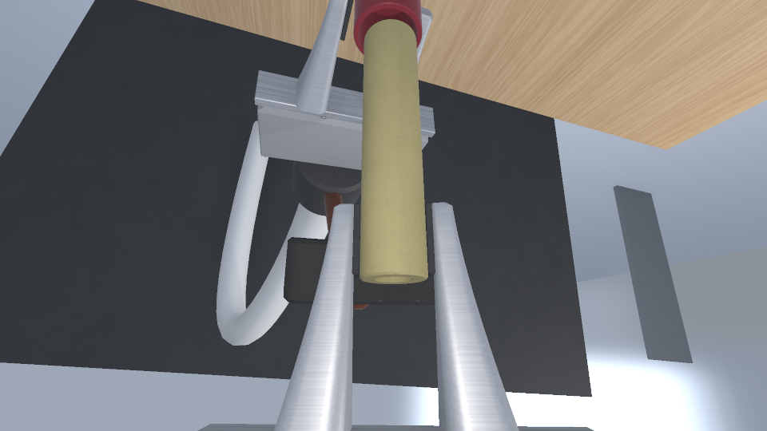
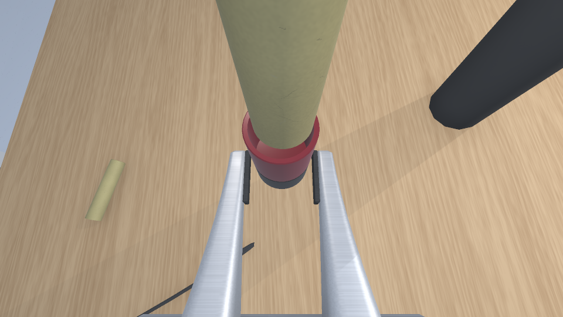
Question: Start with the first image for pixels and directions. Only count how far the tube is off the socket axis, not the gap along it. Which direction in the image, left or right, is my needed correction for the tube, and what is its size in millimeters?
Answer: Left, 0.9 mm
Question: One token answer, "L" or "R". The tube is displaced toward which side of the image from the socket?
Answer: R
